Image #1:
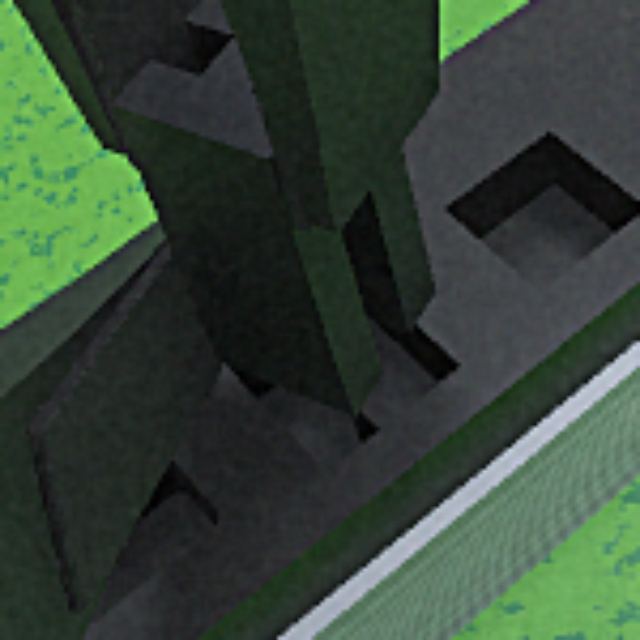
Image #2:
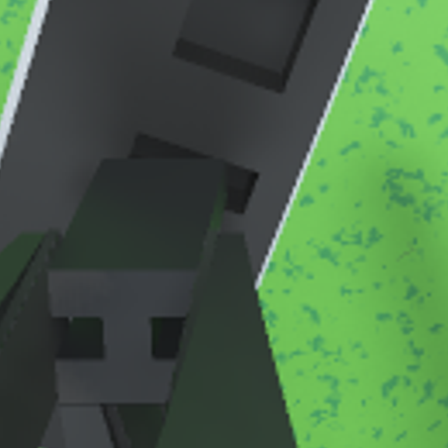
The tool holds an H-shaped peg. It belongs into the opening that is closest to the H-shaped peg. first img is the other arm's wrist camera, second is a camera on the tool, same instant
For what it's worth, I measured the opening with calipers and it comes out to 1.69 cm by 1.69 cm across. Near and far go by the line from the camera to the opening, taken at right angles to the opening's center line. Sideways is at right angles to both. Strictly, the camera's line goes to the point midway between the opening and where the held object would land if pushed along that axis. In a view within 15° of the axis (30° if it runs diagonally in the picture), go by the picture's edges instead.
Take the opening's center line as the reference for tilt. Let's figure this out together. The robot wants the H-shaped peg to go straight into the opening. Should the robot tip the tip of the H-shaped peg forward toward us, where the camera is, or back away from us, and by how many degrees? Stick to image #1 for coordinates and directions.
Back away from us, 3 degrees.
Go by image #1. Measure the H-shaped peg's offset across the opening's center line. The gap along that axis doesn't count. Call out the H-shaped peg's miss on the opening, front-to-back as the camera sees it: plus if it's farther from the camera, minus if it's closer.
+2 mm
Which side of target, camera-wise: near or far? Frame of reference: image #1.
Far.
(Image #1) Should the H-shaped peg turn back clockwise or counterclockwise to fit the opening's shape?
clockwise
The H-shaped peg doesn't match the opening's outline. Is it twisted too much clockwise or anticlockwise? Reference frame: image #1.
anticlockwise
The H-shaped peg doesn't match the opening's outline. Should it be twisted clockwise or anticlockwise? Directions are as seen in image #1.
clockwise
